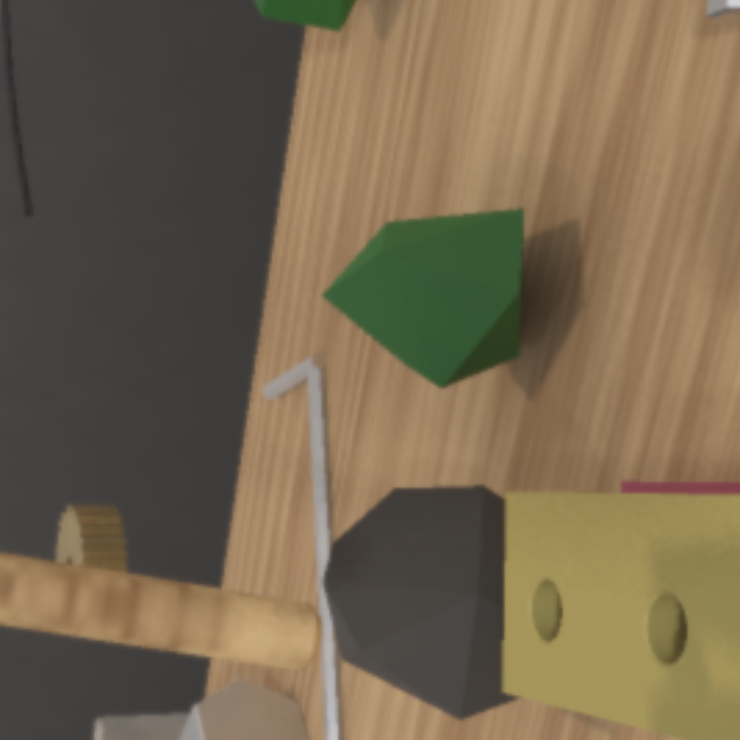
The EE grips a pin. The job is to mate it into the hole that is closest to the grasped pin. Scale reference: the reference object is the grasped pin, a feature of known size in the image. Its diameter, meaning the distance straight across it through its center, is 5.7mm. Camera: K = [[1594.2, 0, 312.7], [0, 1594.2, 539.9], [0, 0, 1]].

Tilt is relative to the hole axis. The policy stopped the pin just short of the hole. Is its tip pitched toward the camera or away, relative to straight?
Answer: Its tip is pitched toward the camera.

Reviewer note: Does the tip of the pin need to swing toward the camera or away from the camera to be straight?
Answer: The tip needs to swing 6° away from the camera.

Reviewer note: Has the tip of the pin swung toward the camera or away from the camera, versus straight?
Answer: The tip has swung 6° toward the camera.

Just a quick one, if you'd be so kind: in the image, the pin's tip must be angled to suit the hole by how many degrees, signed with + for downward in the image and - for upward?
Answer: -10°

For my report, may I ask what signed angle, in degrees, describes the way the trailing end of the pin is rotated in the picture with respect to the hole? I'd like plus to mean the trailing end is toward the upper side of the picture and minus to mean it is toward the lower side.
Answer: +10°

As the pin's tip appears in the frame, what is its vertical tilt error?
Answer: Tip tilted down

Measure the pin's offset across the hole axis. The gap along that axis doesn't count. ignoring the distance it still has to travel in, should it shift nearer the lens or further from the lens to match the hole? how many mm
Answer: further from the lens, 1.3 mm

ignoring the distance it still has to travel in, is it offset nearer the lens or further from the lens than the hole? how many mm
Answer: nearer the lens, 1.3 mm

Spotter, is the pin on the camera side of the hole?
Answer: Yes
